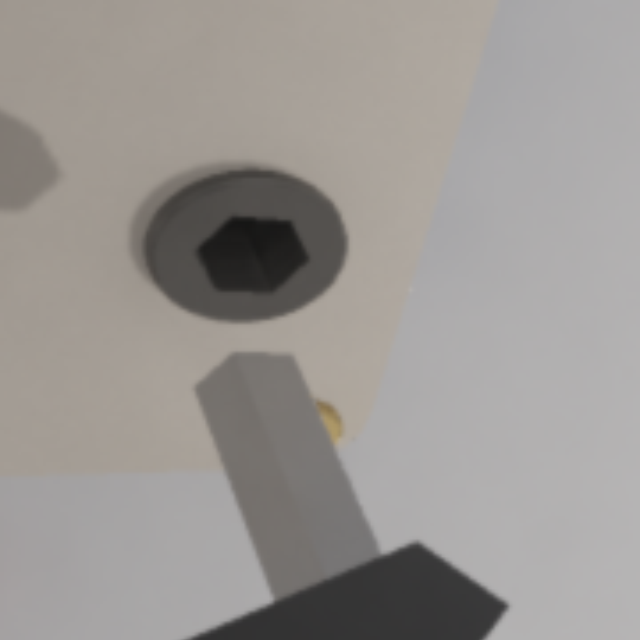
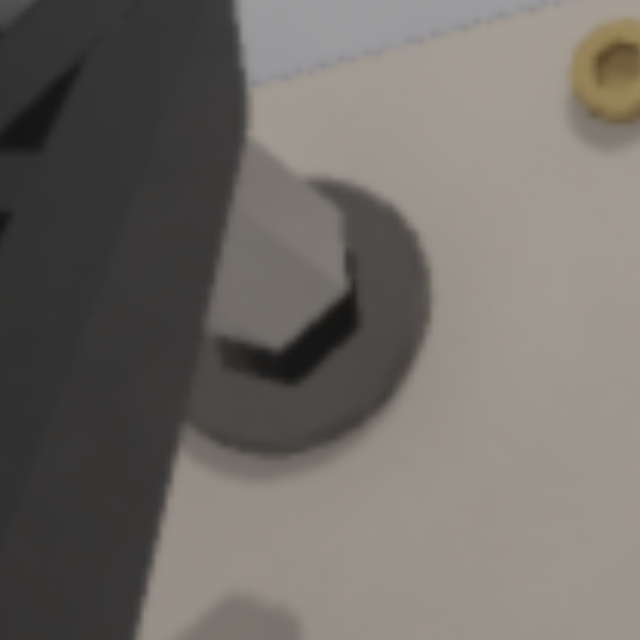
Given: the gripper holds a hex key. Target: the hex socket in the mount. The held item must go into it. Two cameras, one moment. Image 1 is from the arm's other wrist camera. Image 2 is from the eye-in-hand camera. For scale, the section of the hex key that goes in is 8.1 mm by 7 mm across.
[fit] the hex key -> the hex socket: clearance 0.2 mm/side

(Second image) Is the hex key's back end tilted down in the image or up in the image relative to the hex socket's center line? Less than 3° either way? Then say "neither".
neither
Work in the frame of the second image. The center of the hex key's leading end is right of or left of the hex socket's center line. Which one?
right
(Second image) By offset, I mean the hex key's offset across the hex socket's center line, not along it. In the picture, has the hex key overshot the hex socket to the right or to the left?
It has overshot to the right.
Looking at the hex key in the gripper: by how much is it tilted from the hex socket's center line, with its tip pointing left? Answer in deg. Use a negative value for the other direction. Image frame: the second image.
-0.6
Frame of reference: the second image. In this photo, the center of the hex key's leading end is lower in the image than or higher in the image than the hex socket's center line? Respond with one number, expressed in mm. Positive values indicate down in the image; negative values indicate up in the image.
+1
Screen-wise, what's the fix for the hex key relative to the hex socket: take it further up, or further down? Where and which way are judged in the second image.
Take it further up on the screen.
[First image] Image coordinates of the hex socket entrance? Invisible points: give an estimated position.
x=253, y=255
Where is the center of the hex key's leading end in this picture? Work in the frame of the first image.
x=251, y=384
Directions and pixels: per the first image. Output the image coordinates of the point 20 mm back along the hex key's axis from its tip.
x=324, y=562
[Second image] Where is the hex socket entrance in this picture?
x=287, y=308
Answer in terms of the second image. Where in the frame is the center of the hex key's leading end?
x=275, y=272
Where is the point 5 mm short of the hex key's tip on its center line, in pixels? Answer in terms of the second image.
x=237, y=245
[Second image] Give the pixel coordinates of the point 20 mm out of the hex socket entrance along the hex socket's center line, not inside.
x=142, y=203
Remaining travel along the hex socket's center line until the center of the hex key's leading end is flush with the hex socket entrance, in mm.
13 mm
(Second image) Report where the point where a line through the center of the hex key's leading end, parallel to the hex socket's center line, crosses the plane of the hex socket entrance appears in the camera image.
x=356, y=333
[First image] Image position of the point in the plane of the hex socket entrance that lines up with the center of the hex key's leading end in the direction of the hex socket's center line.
x=212, y=287
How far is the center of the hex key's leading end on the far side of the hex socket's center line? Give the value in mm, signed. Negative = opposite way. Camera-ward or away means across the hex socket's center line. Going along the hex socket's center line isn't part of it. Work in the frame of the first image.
+2
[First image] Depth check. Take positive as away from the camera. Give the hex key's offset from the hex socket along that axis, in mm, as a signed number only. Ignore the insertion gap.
+2
